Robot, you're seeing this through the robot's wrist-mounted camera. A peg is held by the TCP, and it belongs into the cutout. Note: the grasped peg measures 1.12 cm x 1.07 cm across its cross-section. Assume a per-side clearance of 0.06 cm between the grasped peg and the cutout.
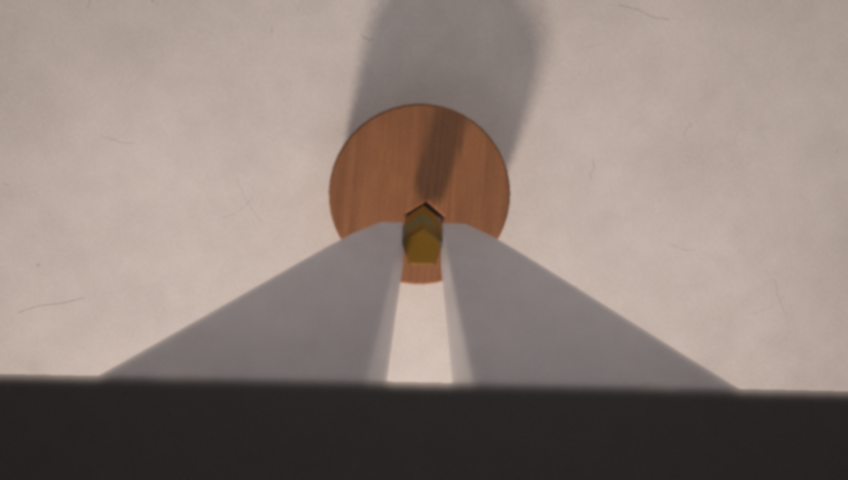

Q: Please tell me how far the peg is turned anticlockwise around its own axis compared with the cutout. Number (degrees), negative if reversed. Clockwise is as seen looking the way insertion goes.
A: 4
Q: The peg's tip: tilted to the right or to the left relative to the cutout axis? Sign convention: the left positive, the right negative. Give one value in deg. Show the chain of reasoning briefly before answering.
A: Tip at (422, 223)
20 mm back along its center line: (422, 238)
If it were straight, that would be at (425, 236)
The difference has a component of 3.4 px to the left
At about 3.58 px/mm, that's 3.4 / 3.58 = 0.9 mm
Its rear end leans asin(0.9 / 20) = 3° that way, so its tip points to the right
Answer: -3
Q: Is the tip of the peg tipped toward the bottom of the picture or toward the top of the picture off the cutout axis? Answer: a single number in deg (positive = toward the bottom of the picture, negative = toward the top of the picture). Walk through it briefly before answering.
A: Tip at (422, 223)
20 mm back along its center line: (422, 238)
If it were straight, that would be at (425, 236)
The difference has a component of 2.1 px toward the bottom of the picture
At about 3.5 px/mm, that's 2.1 / 3.5 = 0.6 mm
Its rear end leans asin(0.6 / 20) = 2° that way, so its tip points toward the top of the picture
Answer: -2
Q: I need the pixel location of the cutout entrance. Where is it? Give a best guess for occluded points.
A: (424, 221)
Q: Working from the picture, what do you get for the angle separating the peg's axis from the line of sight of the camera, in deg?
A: 12°
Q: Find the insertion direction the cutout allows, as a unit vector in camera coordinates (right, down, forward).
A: [-0.04, -0.22, 0.97]
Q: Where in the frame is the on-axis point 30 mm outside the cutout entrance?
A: (429, 241)
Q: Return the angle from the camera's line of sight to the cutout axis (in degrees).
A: 11°
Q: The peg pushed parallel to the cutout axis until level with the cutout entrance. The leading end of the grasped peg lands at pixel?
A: (422, 220)
